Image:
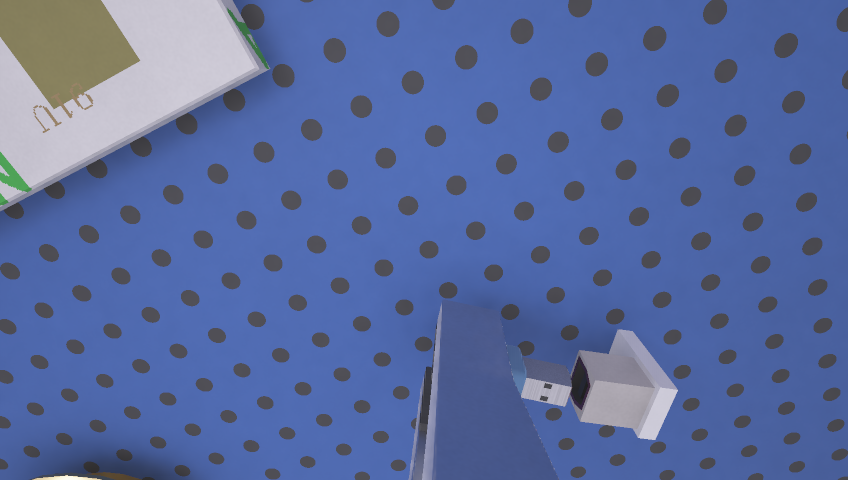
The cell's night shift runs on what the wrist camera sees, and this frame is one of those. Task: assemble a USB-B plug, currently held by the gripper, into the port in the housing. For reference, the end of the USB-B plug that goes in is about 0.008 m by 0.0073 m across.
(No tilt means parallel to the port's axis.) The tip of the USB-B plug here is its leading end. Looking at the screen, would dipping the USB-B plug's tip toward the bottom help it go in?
No
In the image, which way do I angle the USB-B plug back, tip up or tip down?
Tip up
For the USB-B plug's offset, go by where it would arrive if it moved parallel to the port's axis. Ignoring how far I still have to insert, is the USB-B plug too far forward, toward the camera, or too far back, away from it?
It's too far forward.
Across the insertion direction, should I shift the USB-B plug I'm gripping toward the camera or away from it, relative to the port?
I should shift it away from the camera.
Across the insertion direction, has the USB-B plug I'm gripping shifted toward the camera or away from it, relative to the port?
It has shifted toward the camera.
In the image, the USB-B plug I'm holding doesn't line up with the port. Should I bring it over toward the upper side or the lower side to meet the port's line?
upper
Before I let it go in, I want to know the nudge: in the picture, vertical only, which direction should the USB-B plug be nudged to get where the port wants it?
Up
